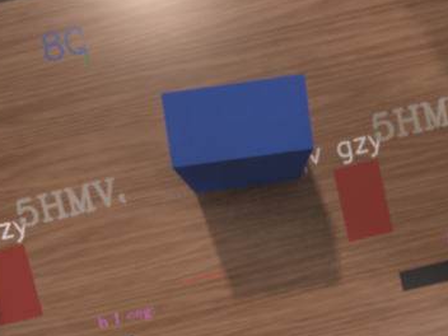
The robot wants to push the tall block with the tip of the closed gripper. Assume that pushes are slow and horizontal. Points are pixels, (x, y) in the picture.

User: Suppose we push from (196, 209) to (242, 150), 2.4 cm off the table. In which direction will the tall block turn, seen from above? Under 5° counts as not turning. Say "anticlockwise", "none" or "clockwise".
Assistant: clockwise
